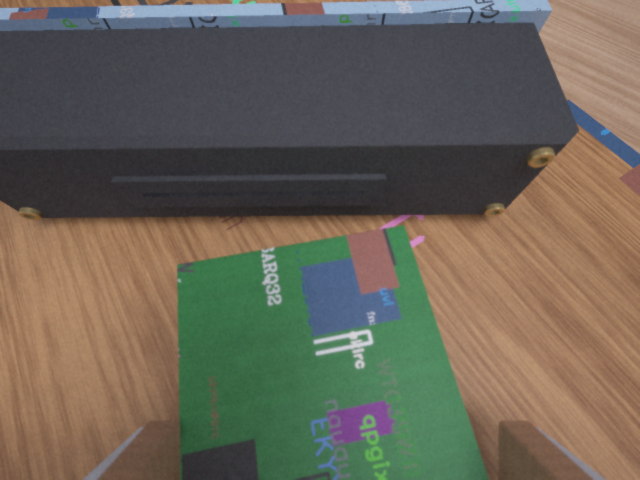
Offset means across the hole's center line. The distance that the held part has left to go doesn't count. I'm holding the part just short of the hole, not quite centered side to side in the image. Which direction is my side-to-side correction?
Leftward.

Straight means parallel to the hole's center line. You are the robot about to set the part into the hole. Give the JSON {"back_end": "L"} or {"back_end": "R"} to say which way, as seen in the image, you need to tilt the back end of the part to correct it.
{"back_end": "L"}

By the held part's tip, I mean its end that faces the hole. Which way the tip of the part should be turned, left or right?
It should be turned to the right.
